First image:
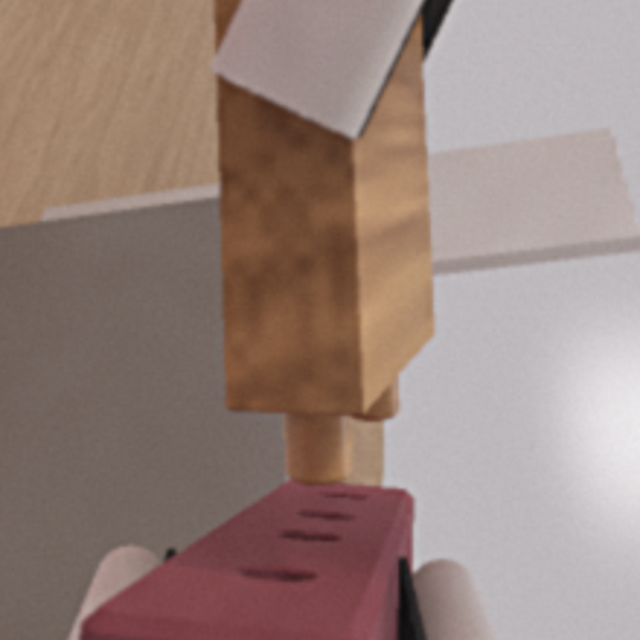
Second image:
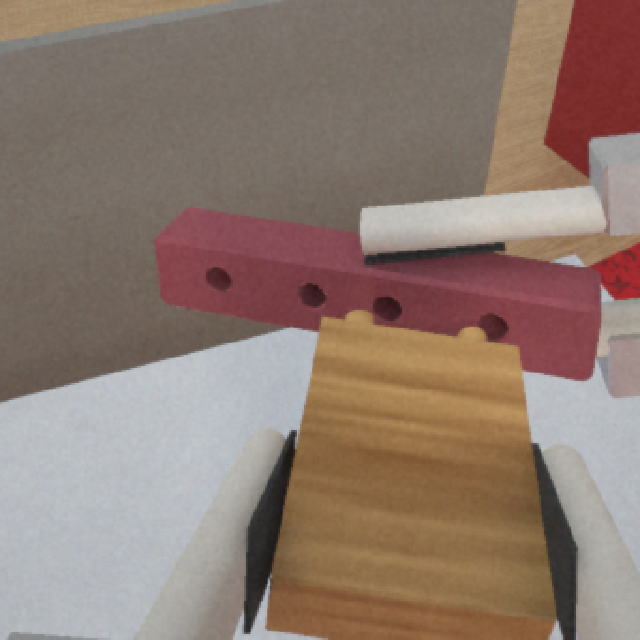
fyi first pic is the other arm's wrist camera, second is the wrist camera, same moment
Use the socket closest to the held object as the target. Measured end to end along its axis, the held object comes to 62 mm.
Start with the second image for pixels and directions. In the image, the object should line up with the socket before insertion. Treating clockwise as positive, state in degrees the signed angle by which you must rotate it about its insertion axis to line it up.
-8°
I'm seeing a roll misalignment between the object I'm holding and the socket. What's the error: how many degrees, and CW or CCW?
8° CW
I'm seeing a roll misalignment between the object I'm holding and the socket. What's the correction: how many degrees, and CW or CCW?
8° CCW
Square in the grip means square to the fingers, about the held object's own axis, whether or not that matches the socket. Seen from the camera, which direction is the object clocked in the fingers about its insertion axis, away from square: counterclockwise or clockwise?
clockwise
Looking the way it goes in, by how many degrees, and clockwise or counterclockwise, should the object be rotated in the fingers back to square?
It should be rotated 8° counterclockwise back to square.
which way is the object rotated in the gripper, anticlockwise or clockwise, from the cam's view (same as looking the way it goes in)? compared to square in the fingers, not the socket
clockwise
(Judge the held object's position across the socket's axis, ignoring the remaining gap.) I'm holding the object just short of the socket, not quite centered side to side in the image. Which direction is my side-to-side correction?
Rightward.
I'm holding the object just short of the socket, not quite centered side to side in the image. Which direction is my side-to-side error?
Leftward.
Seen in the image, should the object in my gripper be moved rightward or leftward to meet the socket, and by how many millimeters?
Rightward, 4.3 mm
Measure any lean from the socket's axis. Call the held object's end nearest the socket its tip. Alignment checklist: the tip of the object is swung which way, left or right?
left
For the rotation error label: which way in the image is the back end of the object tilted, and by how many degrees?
Right, 12°
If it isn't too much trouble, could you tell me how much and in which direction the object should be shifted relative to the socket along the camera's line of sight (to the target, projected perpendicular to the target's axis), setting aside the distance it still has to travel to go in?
4.1 mm away from the camera
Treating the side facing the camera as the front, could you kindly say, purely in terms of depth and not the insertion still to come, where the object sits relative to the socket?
In front of it
